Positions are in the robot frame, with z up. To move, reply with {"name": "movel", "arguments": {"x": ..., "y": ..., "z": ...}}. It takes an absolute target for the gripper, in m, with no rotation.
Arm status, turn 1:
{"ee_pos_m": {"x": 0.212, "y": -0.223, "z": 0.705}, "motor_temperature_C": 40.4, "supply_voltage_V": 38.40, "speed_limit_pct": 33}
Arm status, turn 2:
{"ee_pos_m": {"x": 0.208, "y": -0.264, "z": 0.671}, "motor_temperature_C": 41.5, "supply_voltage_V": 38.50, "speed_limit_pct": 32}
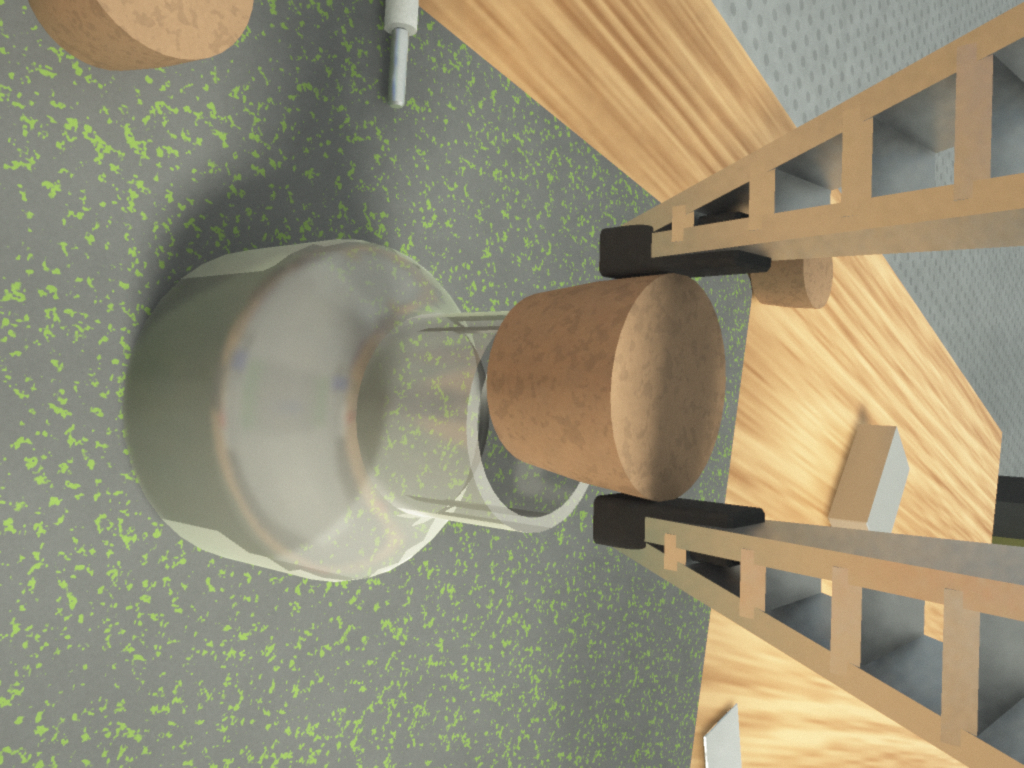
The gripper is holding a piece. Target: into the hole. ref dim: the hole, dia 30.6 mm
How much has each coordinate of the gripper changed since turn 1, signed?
{"x": -0.004, "y": -0.041, "z": -0.034}
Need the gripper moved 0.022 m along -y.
{"name": "movel", "arguments": {"x": 0.208, "y": -0.286, "z": 0.671}}
